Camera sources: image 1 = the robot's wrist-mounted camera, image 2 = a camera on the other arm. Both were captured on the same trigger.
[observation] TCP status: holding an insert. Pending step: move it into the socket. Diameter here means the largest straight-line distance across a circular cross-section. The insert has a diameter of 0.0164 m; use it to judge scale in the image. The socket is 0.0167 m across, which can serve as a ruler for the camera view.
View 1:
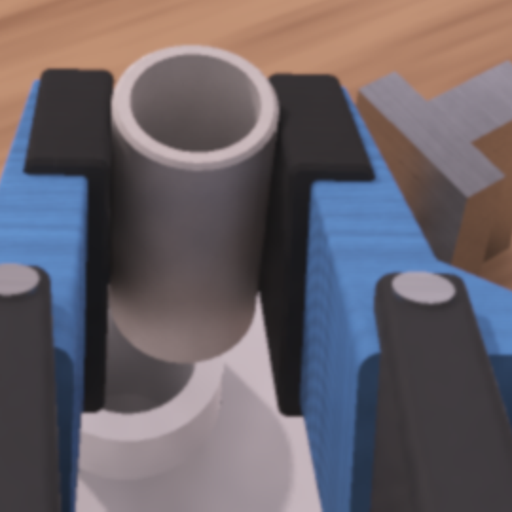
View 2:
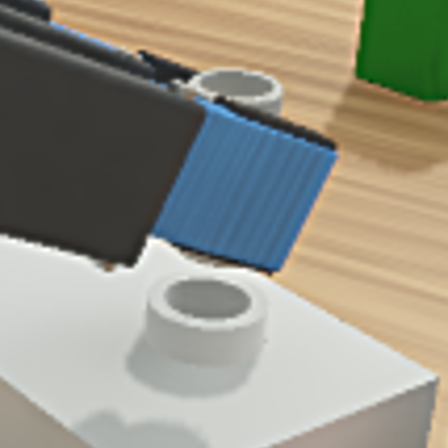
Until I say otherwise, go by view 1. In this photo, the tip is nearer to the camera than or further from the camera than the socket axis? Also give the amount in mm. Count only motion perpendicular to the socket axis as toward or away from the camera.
2.6 mm nearer
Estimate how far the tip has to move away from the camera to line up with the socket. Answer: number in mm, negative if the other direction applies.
+2.6
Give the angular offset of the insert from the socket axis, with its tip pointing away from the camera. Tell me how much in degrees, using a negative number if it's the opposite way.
+0.1
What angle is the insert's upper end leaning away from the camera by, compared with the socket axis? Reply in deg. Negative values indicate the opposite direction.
-0.1
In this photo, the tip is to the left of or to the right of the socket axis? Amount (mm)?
6.0 mm right
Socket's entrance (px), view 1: (127, 349)
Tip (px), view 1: (182, 297)
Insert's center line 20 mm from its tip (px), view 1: (190, 178)
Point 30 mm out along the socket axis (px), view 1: (132, 182)
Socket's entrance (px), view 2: (207, 298)
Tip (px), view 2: (220, 247)
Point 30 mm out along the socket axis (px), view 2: (222, 153)
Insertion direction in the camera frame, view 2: [-0.02, 0.88, 0.47]
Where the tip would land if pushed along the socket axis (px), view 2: (213, 315)
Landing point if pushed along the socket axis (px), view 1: (177, 371)
